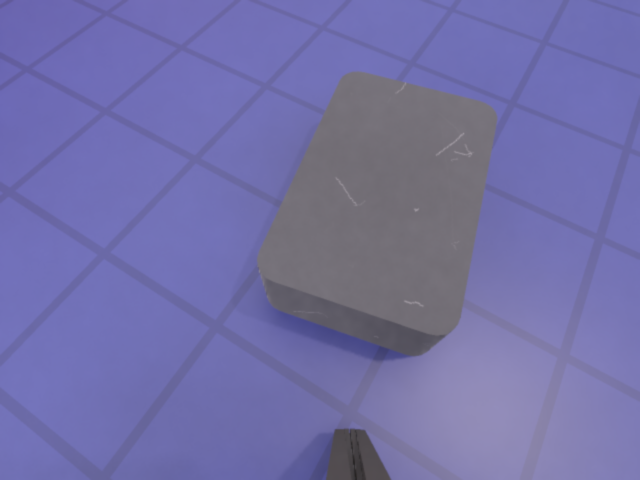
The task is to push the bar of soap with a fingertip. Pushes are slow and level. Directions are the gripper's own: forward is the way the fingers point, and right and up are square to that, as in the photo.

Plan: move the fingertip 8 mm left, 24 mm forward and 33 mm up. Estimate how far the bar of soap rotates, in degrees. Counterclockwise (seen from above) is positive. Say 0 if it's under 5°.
-6
